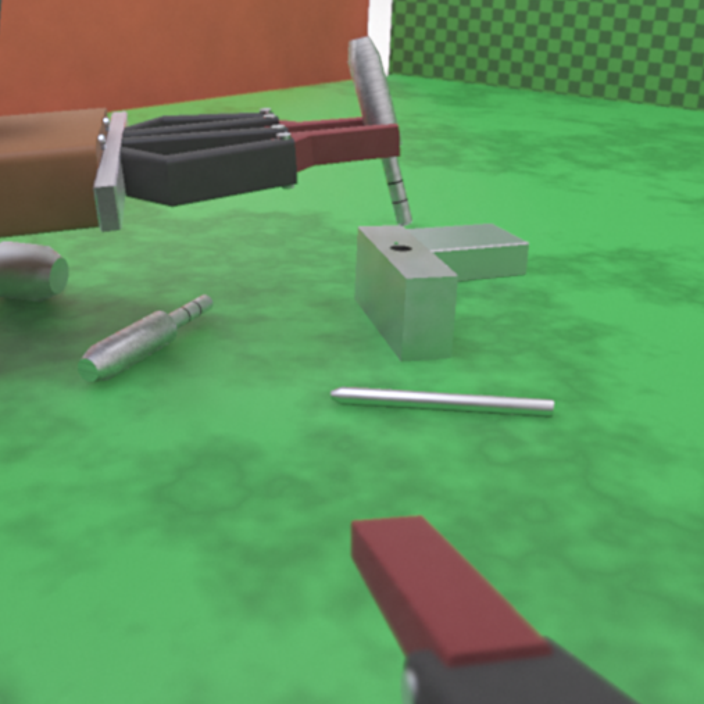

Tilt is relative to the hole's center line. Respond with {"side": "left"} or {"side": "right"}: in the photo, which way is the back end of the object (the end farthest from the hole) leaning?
{"side": "left"}
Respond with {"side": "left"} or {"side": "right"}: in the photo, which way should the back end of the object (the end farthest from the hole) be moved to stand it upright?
{"side": "right"}
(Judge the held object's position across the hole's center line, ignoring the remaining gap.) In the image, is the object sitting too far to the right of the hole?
Yes
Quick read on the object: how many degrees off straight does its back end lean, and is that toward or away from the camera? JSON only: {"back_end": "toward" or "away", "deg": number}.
{"back_end": "away", "deg": 3}
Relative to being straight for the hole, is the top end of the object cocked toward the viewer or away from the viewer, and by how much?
Away from the viewer, 3°
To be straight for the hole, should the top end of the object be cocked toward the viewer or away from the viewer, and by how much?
Toward the viewer, 3°
